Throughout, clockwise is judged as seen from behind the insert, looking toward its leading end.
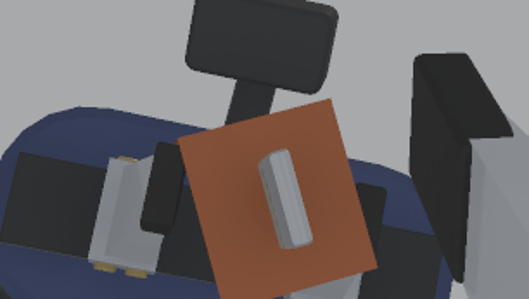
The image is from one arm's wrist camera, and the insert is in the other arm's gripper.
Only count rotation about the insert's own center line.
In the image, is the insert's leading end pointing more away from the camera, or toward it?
toward
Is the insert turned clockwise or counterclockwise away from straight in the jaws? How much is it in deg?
27° clockwise
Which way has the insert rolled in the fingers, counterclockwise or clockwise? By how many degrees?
27° clockwise
